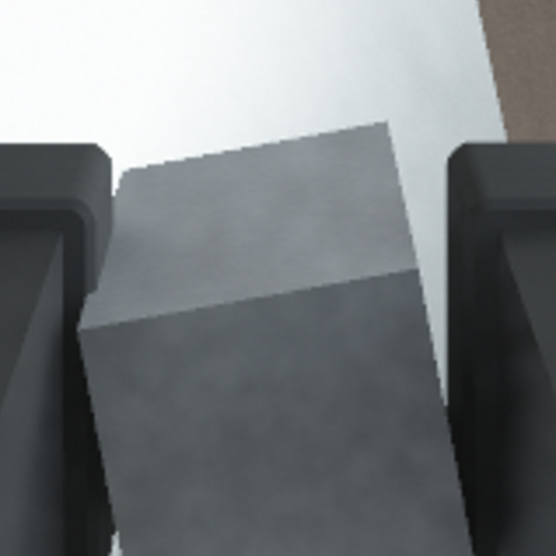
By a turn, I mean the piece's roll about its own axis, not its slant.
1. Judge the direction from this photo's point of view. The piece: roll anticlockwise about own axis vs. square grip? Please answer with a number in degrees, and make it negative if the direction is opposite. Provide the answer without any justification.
10
